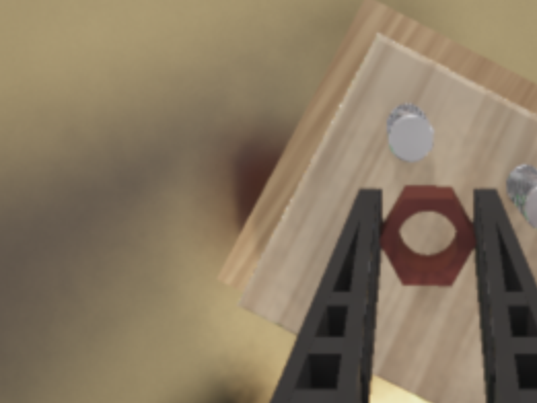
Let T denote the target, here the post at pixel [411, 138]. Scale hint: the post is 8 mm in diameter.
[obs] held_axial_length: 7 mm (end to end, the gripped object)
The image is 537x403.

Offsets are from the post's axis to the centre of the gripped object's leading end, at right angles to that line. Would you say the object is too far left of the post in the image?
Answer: No
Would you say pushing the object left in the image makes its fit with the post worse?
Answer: No
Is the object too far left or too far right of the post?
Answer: right
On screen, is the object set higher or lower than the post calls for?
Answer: lower
